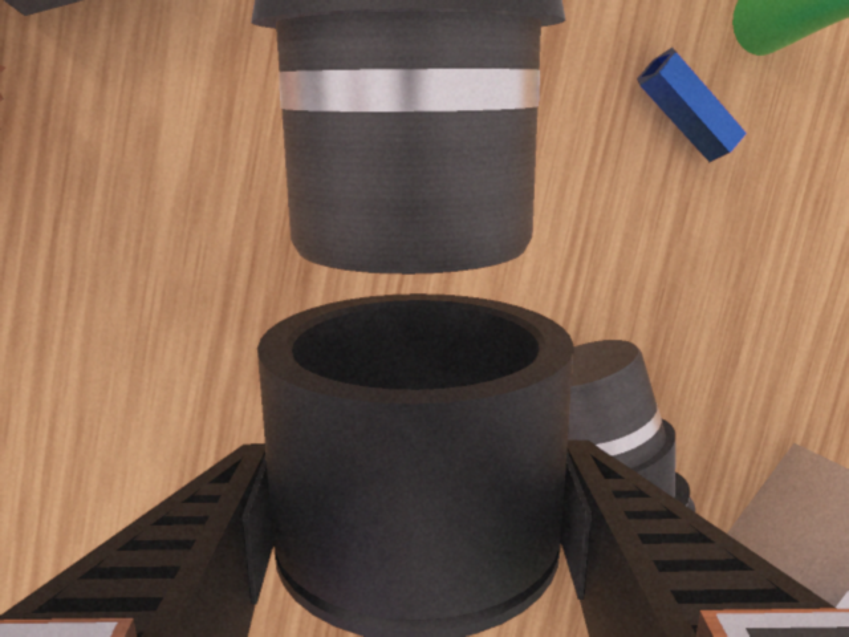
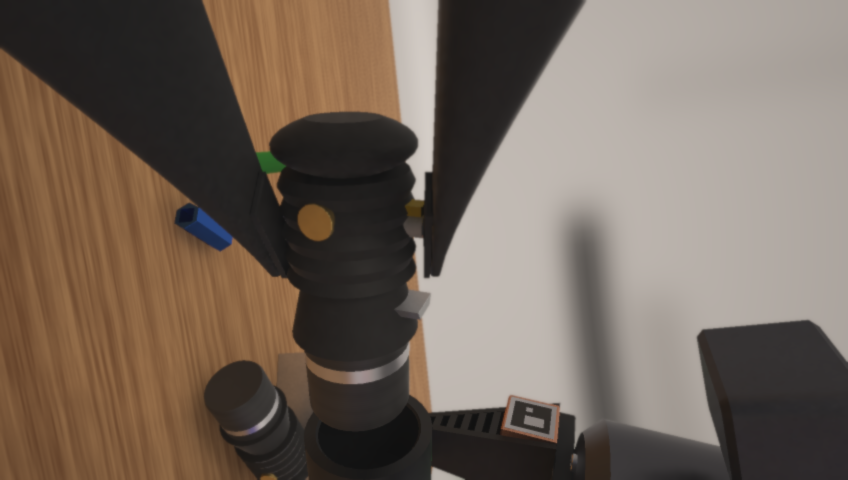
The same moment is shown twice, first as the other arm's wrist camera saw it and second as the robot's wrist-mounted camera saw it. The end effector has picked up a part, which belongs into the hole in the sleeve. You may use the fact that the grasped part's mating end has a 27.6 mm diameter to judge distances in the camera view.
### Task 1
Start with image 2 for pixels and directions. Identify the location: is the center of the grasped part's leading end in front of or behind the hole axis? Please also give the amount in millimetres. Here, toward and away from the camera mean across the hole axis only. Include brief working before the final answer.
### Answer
Image 2: tip at [360, 396], hole at [368, 427]
Image 1: tip at [412, 245], hole at [415, 337]
Let g be the gap along the axis, d the offset away from image 2's camera, and s the offset to the right in image 2
s ≈ -1.9 mm
In image 2 it looks 8.1 mm out along the axis: 0.73 g + 0.68 d + 0.01 s = 8.1
In image 1 it looks -0.3 mm across the axis (right is positive): 0.9 d + 0.44 s = -0.3
Solving: g = 10.6 mm, d = 0.6 mm
Answer: Behind, 0.6 mm

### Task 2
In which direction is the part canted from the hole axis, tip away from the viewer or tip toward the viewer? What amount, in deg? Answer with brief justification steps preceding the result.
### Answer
If it were straight, the part would be seen about 50° from end-on
It's seen about 50° from end-on
Its back end leans 50 - 50 = 0°
Answer: 0°

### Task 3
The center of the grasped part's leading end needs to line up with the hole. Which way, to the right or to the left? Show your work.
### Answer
Tip at [360, 396], hole at [368, 427]
Gap along the axis ≈ 10.6 mm
Pushed straight in, it lands at [362, 426]
Its miss has a component of 6.7 px to the left
Scale that way ≈ 3.5 px/mm
Offset = 6.7 / 3.5 = 1.9 mm
Answer: Right

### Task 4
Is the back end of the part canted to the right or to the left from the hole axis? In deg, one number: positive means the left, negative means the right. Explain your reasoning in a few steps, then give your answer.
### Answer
Tip at [360, 396]
50 mm back along its center line: [350, 229]
If it were straight, that would be at [351, 229]
The difference has a component of 0.7 px to the left
At about 4.2 px/mm, that's 0.7 / 4.2 = 0.2 mm
Its back end leans asin(0.2 / 50) = 0° that way
Answer: 0
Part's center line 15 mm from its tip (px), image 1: [410, 110]
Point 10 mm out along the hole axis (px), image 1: [415, 254]
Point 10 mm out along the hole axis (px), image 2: [367, 399]
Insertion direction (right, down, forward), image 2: [0.00, 0.92, 0.38]
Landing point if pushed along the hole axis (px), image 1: [412, 331]
